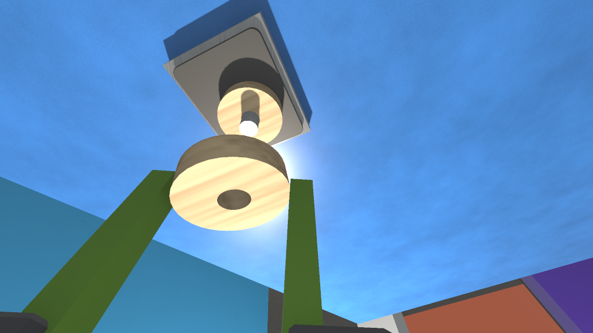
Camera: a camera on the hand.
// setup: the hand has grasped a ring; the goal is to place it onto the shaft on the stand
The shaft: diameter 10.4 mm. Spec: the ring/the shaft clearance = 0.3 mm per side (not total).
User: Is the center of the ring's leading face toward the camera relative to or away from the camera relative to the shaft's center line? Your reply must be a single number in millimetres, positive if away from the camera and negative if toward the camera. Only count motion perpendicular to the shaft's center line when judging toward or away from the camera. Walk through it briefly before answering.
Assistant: Leading end at (234, 176), shaft at (248, 129)
Gap along the axis ≈ 47.1 mm
Pushed straight on, it lands at (248, 118)
Its miss has a component of 9.8 px toward the camera
Scale that way ≈ 1.59 px/mm
Offset = 9.8 / 1.59 = 6.2 mm
Answer: -6.2
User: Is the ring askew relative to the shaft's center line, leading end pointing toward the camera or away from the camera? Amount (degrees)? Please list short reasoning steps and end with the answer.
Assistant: If it were straight, the ring would be seen about 43° from end-on
It's seen about 46° from end-on
Its tail end leans 46 - 43 = 3° away from the camera, so its leading end points toward the camera
Answer: Toward, 3 degrees
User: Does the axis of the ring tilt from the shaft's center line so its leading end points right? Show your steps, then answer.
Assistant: Leading end at (234, 176)
10 mm back along its center line: (234, 197)
If it were straight, that would be at (230, 196)
The difference has a component of 4.4 px right
At about 3.03 px/mm, that's 4.4 / 3.03 = 1.5 mm
Its tail end leans asin(1.5 / 10) = 9° that way, so its leading end points left
Answer: No
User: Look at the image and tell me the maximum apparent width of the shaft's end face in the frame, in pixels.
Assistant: 19 px
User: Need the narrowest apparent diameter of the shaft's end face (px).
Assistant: 16 px
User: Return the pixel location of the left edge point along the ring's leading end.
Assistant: (176, 171)
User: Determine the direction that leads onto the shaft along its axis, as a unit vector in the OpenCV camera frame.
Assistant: [-0.07, -0.63, 0.77]
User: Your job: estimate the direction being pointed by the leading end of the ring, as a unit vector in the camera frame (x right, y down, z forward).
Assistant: [-0.19, -0.68, 0.71]
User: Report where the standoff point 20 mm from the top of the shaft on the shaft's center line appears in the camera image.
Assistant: (244, 149)
